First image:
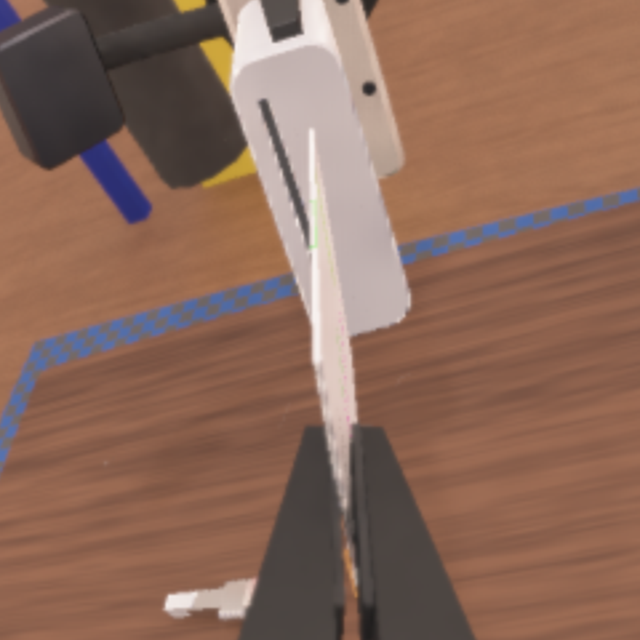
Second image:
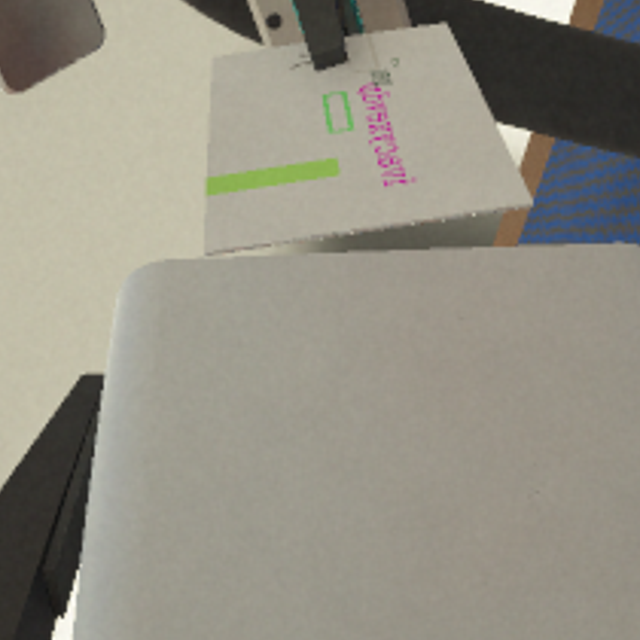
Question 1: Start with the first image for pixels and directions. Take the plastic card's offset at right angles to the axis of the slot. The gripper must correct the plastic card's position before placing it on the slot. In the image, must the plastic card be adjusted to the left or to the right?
To the left

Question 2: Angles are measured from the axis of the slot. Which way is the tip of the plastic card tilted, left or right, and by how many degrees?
Right, 2.1 degrees

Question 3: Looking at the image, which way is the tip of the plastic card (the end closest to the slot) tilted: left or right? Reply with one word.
right

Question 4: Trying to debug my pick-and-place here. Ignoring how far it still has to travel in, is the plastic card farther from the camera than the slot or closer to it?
Closer

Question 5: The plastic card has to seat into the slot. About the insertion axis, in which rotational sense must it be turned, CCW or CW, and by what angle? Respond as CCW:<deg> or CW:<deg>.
CCW:7.7

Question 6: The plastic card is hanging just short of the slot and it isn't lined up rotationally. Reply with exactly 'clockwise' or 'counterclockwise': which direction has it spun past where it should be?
clockwise

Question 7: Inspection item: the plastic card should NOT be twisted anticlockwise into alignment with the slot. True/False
False

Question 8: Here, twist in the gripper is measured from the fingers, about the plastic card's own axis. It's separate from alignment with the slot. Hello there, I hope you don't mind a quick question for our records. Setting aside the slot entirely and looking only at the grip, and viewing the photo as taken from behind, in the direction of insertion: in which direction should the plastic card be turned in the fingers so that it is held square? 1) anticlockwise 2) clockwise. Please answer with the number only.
2

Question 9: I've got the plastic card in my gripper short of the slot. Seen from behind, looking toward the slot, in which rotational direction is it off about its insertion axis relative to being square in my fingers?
Counter-clockwise
